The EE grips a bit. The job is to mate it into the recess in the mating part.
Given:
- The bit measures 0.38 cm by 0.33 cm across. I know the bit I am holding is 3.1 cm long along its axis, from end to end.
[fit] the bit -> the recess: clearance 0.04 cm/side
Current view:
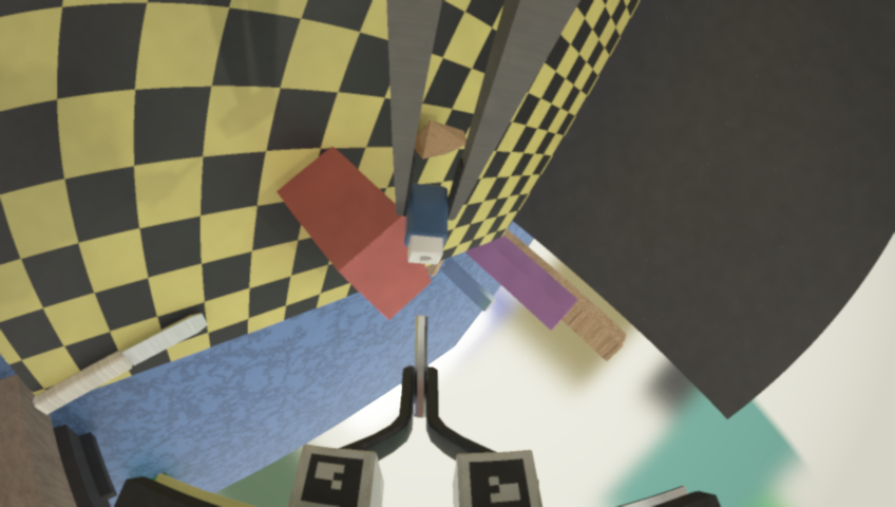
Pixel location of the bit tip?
(421, 316)

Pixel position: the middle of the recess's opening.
(424, 258)

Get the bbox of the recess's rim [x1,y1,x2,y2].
[417, 256, 431, 261]

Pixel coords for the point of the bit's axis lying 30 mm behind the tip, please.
(420, 414)

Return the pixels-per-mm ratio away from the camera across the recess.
1.2

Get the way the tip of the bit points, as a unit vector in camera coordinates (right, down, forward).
[0.01, -0.94, 0.34]

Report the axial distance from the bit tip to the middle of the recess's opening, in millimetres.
18 mm

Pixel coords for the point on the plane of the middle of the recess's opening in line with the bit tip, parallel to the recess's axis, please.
(423, 261)

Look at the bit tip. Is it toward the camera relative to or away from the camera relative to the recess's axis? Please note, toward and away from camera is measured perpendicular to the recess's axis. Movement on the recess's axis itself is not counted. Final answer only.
away

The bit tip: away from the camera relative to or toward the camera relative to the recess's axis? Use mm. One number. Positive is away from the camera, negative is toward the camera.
3

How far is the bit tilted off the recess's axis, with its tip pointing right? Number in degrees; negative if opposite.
-1

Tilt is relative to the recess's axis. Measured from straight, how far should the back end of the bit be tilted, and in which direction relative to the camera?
3°, toward the camera

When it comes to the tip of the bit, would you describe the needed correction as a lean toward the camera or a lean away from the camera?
Away

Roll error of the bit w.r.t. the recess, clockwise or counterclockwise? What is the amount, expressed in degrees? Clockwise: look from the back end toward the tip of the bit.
Unclear from this view: probably between 18 deg clockwise and 22 deg counterclockwise. I'd look again from closer, or from another side.
